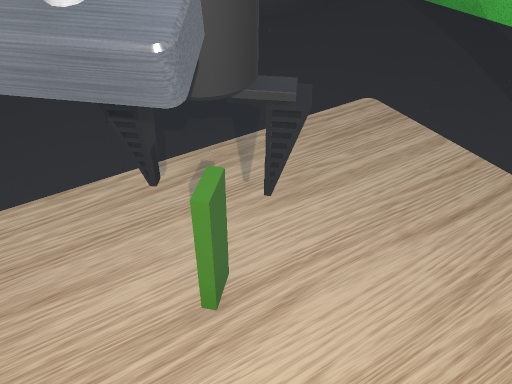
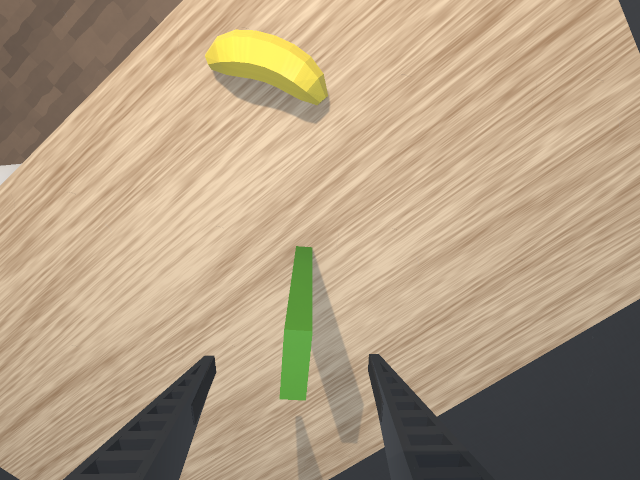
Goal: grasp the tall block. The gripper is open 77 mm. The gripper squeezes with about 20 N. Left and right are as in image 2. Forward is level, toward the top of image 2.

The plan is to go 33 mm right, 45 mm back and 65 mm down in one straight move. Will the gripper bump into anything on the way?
No.
